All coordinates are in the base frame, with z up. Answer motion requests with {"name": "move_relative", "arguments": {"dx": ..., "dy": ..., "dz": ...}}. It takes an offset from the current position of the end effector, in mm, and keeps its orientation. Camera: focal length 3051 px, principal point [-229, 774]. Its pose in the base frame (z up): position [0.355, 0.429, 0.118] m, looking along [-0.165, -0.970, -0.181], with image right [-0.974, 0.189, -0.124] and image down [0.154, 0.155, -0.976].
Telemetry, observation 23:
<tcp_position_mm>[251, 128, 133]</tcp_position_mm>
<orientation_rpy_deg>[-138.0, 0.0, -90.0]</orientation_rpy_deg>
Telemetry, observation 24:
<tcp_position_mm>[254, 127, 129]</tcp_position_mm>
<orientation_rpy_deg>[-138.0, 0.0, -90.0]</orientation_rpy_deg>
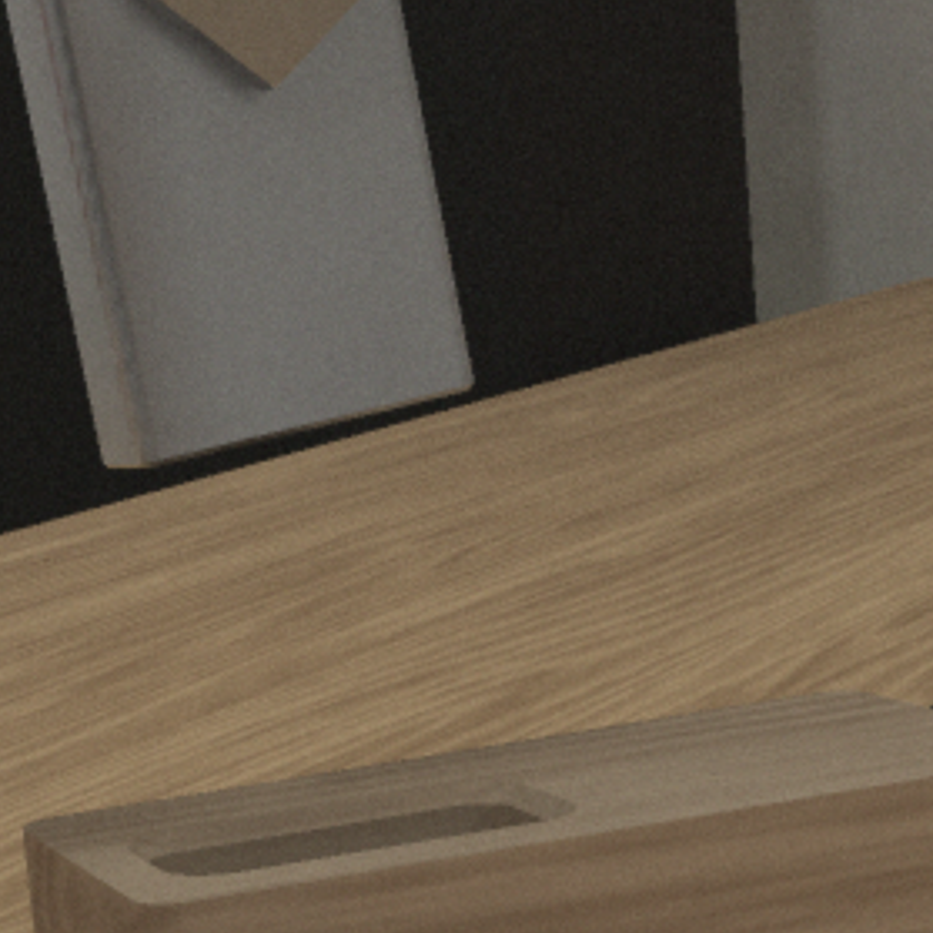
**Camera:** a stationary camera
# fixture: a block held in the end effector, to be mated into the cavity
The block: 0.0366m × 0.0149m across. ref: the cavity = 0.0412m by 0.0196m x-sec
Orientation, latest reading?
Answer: [-138.0, 0.0, -90.0]
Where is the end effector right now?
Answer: [254, 127, 129]
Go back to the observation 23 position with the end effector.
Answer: {"name": "move_relative", "arguments": {"dx": -3, "dy": 1, "dz": 4}}
